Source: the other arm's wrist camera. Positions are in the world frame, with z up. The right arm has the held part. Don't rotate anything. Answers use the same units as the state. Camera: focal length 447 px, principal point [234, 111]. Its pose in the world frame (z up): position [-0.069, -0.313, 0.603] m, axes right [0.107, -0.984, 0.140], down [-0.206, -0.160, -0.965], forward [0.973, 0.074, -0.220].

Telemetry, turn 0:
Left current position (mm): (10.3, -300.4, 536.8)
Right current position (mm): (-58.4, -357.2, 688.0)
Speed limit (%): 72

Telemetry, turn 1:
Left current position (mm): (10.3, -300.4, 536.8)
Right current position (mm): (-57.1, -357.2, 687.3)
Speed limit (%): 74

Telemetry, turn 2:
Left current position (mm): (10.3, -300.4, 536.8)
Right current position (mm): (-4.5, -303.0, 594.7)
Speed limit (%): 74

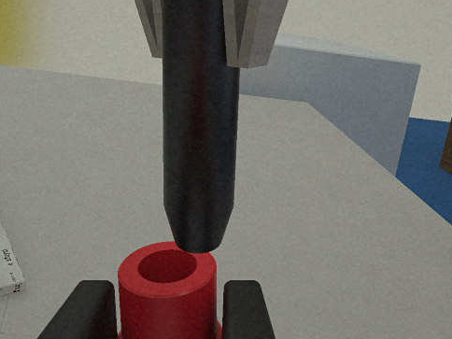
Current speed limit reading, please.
74%
